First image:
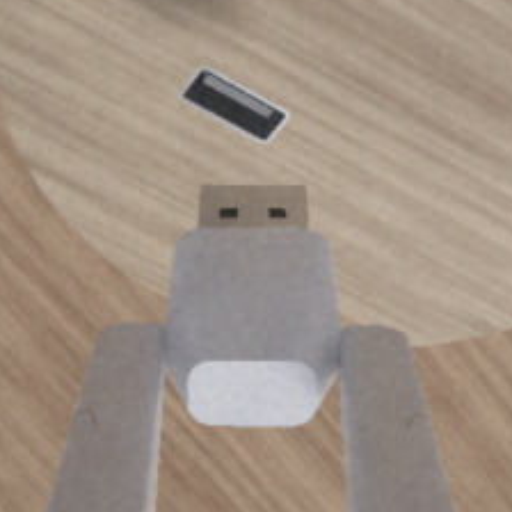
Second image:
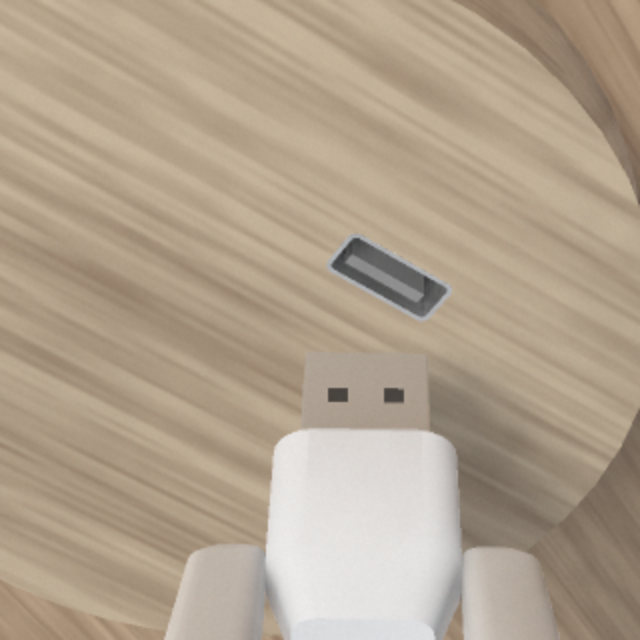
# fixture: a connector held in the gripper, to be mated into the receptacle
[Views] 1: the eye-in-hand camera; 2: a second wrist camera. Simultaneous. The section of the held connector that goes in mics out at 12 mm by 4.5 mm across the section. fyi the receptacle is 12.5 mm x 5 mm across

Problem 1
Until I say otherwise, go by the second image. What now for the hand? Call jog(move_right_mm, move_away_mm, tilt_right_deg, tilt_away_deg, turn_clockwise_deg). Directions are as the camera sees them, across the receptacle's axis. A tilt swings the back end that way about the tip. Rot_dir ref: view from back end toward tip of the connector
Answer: jog(2.2, 1.3, -1, -6, 34)
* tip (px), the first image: (253, 200)
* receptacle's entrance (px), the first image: (234, 105)
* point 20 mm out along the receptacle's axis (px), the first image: (233, 213)
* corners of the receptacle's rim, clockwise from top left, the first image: (203, 67), (287, 114), (264, 141), (181, 95)
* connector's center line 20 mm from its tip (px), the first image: (252, 317)
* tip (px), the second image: (366, 367)
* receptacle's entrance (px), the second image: (389, 277)
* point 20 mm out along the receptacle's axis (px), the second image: (388, 404)
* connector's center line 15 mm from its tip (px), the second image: (364, 491)
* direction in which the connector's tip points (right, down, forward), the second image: [0.01, -0.56, 0.83]
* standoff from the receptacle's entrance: 16.2 mm
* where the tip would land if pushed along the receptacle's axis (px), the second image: (369, 267)
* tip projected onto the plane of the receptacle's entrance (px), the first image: (252, 114)
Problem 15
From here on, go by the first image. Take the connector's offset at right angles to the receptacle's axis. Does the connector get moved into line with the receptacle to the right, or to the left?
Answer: left
